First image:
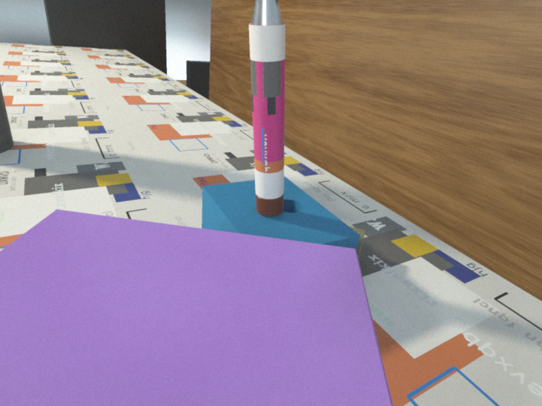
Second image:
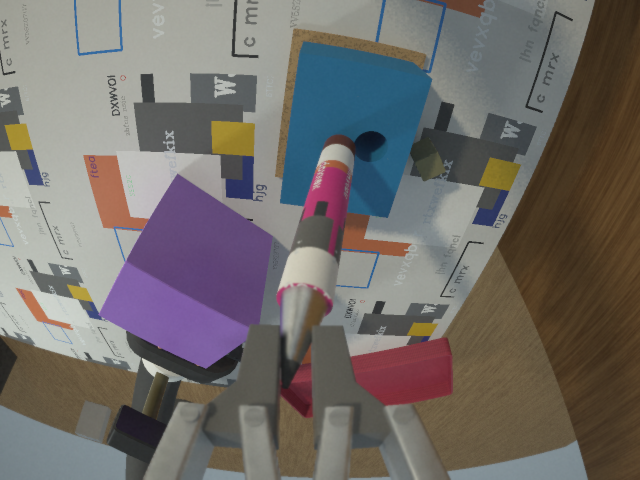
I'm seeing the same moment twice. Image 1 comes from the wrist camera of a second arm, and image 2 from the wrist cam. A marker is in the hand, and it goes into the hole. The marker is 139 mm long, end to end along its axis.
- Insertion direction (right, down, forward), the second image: [0.00, -0.65, 0.76]

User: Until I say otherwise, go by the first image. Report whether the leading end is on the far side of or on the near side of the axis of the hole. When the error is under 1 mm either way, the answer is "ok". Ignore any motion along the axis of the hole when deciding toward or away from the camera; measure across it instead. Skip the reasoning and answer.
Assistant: Near side
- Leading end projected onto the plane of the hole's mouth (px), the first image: [269, 211]
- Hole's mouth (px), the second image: [370, 146]
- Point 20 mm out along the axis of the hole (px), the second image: [375, 163]
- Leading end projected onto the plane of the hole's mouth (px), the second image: [339, 147]
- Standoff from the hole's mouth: 1.3 mm
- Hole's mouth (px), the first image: [289, 205]
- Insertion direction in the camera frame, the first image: [-0.10, 0.88, 0.45]
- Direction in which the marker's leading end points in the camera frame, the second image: [0.15, -0.64, 0.75]
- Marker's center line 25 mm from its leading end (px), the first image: [269, 176]
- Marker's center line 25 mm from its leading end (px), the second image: [334, 169]
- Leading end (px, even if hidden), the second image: [339, 148]
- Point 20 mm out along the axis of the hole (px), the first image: [293, 179]

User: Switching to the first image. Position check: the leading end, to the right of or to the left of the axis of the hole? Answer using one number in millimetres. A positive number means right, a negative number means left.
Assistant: -12.6

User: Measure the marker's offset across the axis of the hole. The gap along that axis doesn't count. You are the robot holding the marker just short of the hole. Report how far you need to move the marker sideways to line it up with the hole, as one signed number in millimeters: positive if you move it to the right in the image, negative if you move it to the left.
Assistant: +12.6 mm
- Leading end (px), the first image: [269, 210]

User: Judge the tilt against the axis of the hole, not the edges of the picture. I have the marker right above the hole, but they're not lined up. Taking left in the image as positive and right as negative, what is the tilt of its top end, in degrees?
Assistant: 6°

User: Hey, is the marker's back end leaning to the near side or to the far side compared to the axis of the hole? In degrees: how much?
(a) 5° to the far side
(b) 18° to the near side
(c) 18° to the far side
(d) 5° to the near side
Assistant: d

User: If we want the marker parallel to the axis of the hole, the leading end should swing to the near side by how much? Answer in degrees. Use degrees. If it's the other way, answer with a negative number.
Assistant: 5
